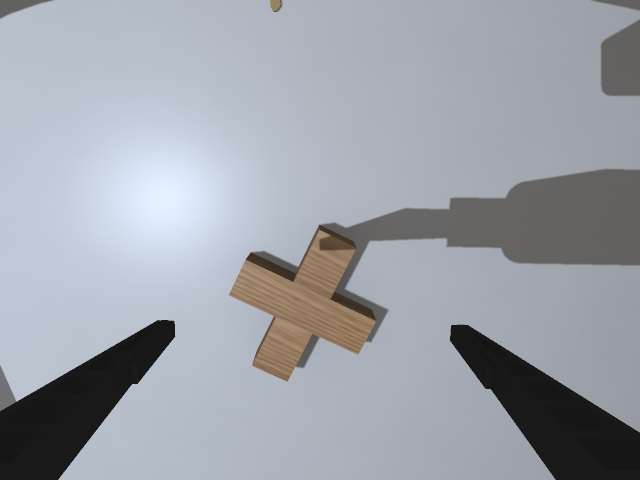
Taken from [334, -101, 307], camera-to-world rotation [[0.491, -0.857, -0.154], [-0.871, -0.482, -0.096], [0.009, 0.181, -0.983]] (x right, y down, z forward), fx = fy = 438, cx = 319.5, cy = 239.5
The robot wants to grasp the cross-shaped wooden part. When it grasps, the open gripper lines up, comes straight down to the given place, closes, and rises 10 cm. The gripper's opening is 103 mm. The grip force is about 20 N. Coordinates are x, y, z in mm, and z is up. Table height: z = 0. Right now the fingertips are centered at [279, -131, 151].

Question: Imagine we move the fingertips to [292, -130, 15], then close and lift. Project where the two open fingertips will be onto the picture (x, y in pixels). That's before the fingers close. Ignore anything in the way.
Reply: [247, 234] and [399, 237]

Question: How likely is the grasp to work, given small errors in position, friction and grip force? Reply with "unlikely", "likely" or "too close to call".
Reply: too close to call

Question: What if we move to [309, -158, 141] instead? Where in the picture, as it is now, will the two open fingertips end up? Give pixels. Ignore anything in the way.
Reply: [281, 286] and [542, 290]

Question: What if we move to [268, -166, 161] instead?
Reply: [243, 407] and [524, 410]

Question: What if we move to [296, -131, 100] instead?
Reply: [224, 258] and [437, 262]

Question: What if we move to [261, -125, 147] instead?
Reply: [146, 355] and [411, 359]
